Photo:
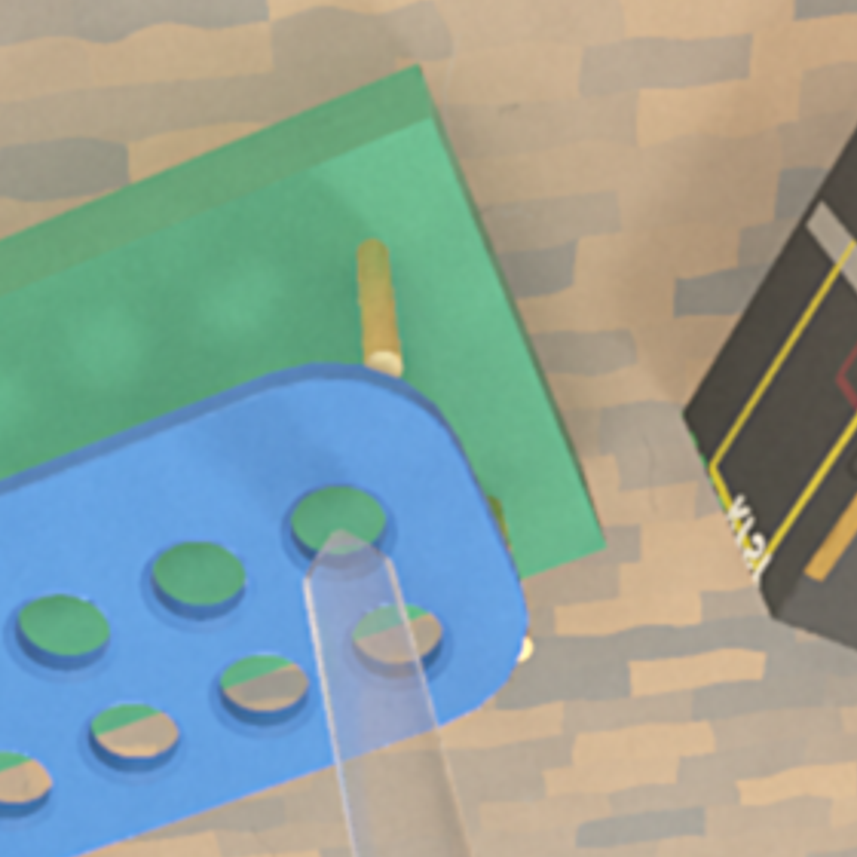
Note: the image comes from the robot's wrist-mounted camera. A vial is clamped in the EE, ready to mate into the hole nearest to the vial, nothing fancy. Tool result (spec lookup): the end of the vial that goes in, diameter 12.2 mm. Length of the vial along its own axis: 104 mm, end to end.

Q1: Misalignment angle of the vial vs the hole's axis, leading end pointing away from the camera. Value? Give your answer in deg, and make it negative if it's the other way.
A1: 0
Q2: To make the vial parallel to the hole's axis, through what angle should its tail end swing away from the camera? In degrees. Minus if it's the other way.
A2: 0
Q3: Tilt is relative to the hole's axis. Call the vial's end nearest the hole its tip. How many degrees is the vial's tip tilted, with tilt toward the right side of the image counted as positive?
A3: -6°
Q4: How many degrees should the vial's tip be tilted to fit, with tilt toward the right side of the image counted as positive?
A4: 6°
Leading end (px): [340, 539]
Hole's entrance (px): [339, 533]
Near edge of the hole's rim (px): [337, 491]
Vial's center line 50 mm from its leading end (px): [394, 776]
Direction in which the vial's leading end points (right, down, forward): [-0.17, -0.50, 0.85]
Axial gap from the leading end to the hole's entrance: 2 mm
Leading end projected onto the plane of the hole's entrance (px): [340, 533]
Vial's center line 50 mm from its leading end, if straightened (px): [348, 781]
